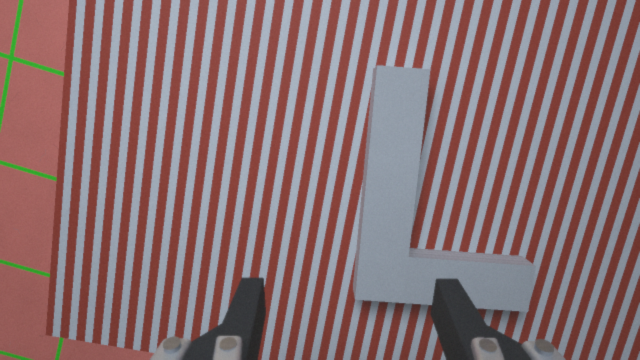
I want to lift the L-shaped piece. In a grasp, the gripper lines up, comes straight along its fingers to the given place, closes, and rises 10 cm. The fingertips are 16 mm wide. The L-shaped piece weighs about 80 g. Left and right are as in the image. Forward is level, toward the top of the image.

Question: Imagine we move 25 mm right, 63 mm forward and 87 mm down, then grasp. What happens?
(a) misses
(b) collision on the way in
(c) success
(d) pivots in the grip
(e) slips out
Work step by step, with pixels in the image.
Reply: Open fingertips: [331, 114] and [440, 115]
Their height above the table: 9 mm
Way in: clear.
The fingers overlap it by 9 mm from their tips.
Width at the pads: 27 mm
Once gripped, the pads press on it head-on.
Weight: about 80 g
Center of mass: [416, 220]
The pads can hold that.
Answer: c

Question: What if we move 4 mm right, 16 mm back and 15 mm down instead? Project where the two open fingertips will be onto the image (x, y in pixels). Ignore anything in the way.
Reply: [281, 317] and [430, 318]

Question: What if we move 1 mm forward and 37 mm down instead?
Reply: [276, 256] and [409, 256]

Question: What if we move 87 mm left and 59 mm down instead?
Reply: [108, 242] and [226, 242]
